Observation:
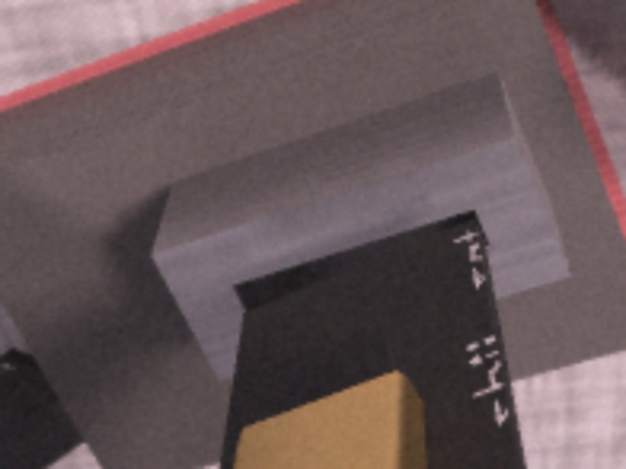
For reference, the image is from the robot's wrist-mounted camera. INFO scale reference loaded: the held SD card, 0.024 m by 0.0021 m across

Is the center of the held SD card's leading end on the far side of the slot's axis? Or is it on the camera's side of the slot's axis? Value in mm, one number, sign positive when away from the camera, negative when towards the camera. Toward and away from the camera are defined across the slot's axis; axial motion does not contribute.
-4.8
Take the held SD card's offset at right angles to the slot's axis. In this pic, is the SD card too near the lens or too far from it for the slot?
Too near
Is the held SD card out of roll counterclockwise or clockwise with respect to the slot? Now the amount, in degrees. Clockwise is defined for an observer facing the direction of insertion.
5° counterclockwise
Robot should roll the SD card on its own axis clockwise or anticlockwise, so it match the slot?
clockwise
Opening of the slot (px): (358, 265)
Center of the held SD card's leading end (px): (360, 274)
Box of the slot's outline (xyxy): [231, 209, 489, 318]
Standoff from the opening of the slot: 7.8 mm
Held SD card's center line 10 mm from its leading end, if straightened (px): (360, 348)
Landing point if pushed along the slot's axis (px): (361, 225)
